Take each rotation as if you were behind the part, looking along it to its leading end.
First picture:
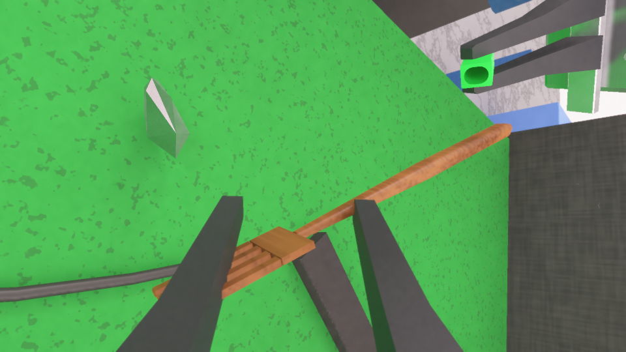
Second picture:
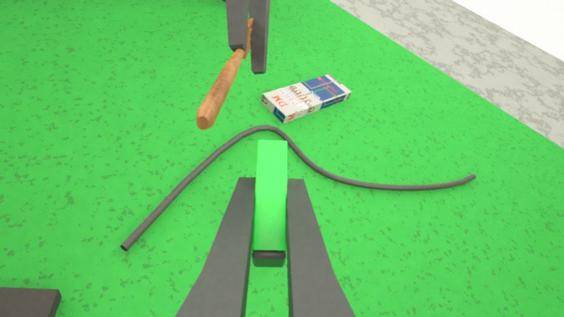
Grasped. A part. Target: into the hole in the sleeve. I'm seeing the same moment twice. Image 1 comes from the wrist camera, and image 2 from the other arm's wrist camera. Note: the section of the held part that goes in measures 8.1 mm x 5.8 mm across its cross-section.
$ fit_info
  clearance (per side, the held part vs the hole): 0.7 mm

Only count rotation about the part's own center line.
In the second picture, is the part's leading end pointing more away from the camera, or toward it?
toward

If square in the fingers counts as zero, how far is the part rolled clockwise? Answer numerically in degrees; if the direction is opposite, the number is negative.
-27
